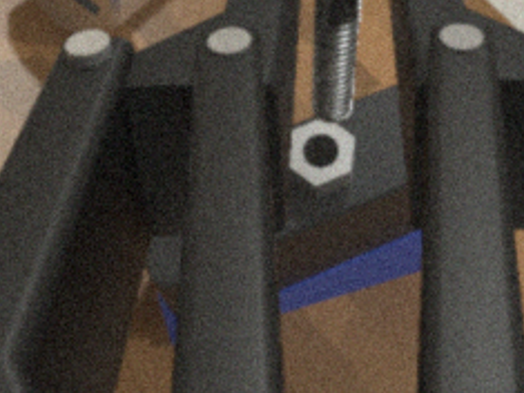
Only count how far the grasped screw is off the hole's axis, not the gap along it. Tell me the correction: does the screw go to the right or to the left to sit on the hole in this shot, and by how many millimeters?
To the left, 2.8 millimeters
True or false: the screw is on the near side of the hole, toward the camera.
True
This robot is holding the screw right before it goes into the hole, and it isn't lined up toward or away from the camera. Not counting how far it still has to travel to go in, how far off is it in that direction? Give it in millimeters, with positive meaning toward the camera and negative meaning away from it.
+6.1 mm
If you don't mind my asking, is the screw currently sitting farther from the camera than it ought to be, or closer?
closer
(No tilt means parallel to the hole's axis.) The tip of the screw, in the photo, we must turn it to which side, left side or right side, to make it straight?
right
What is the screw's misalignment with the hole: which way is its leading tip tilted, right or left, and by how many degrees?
Left, 4 degrees
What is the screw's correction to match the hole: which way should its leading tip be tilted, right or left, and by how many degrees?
Right, 4 degrees
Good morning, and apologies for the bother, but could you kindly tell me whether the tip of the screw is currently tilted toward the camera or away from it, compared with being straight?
Toward
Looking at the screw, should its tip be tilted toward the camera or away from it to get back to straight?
away
